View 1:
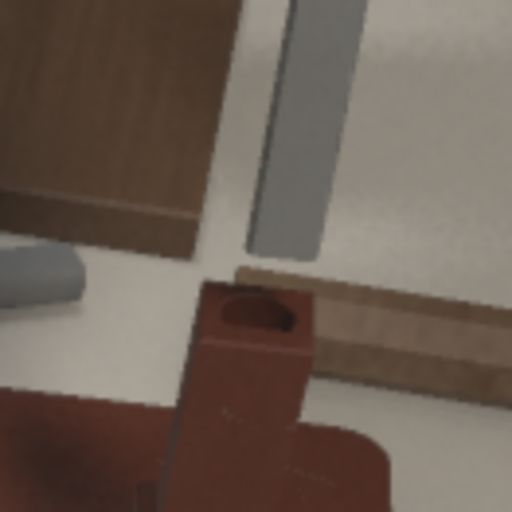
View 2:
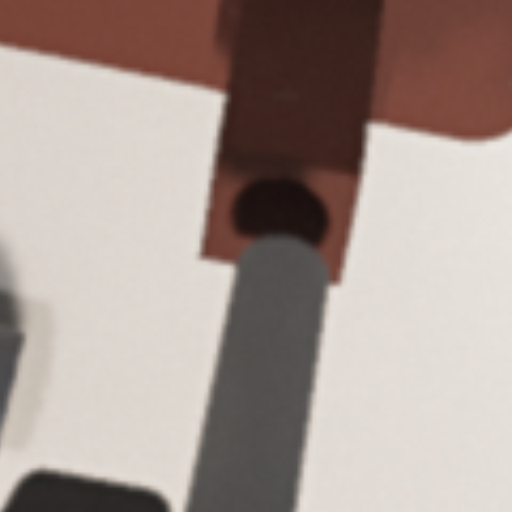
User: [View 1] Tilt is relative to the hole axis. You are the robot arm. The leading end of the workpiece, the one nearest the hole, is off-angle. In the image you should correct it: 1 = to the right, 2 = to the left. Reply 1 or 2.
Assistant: 2
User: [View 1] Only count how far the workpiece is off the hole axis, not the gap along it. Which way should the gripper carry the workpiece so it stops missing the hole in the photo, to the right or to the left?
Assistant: It should carry it to the left.
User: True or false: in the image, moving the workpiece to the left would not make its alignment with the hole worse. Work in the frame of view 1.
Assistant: True
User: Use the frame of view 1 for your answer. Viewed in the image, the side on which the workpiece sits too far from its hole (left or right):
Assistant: Right
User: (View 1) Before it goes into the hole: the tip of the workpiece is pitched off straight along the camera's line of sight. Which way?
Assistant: Toward the lens
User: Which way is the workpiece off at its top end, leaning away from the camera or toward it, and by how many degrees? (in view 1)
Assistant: Away from the camera, 9°
